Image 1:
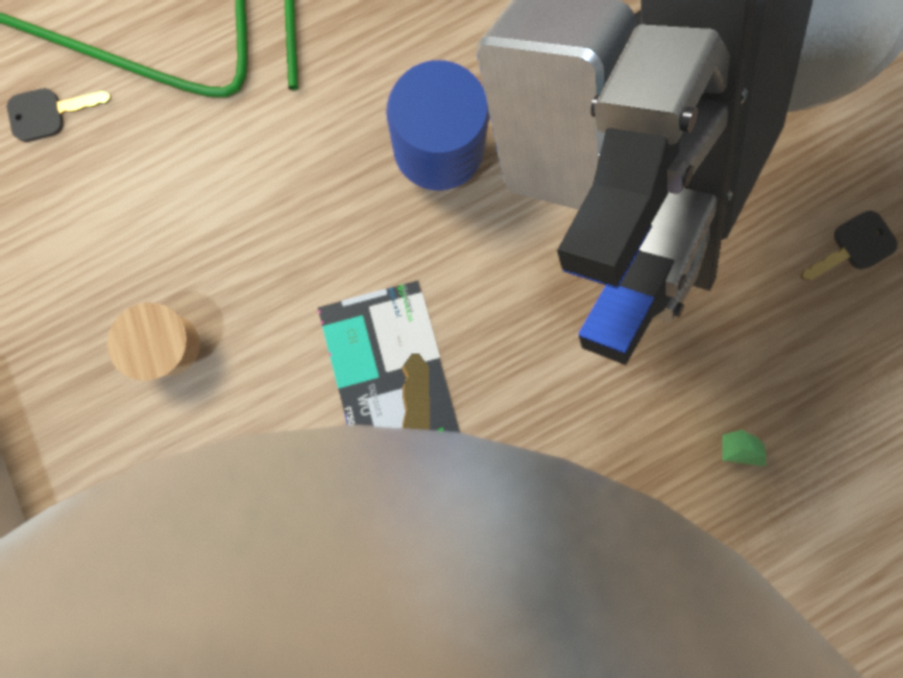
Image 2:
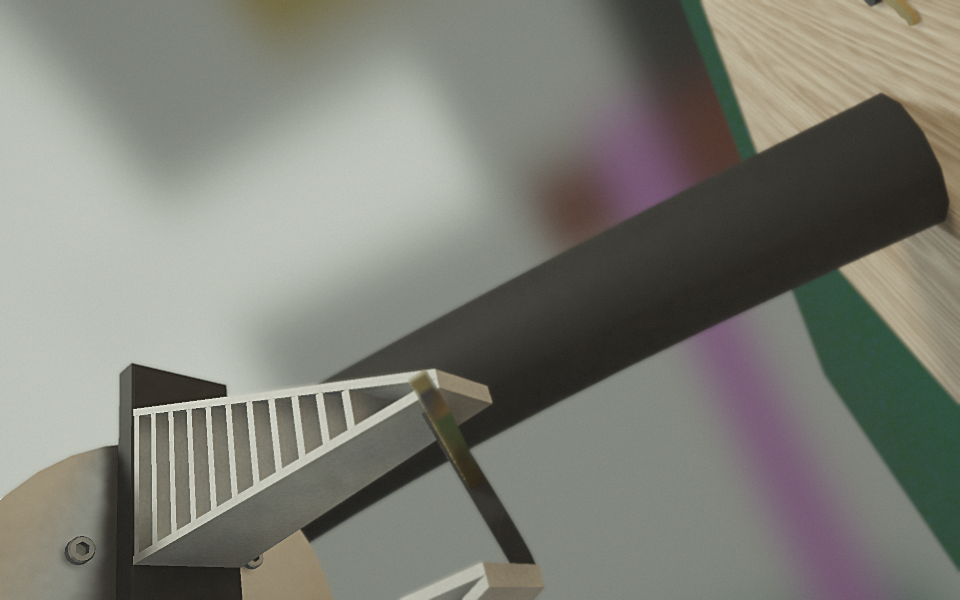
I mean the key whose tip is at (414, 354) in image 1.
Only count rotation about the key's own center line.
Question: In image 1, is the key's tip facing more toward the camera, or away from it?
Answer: away
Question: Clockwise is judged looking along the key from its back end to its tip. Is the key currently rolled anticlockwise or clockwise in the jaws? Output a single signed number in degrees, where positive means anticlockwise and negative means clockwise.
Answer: -16
